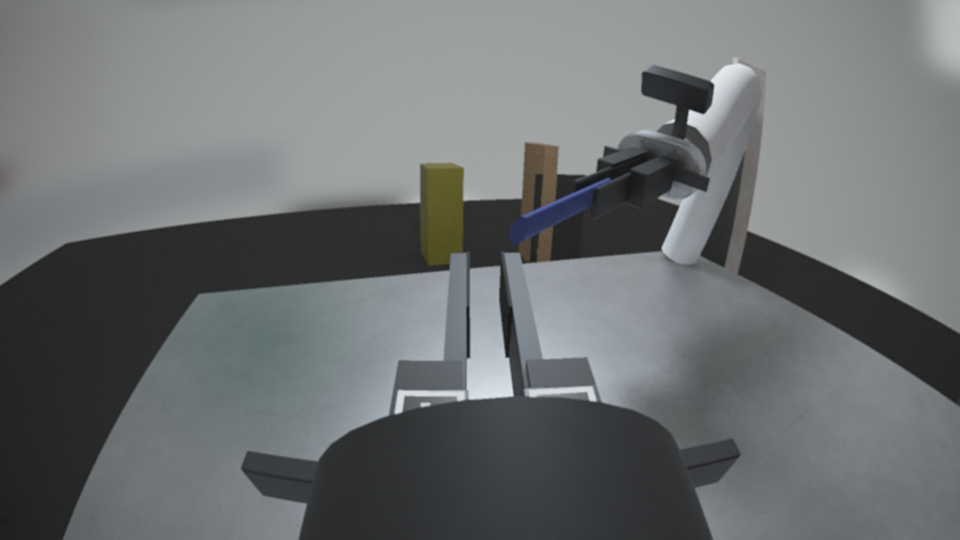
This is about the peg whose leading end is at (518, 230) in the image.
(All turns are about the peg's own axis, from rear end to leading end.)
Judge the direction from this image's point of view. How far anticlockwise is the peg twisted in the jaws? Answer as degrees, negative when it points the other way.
-25
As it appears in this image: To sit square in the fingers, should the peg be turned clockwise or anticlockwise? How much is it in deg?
25 degrees anticlockwise
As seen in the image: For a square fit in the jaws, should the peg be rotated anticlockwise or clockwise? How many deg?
25 degrees anticlockwise
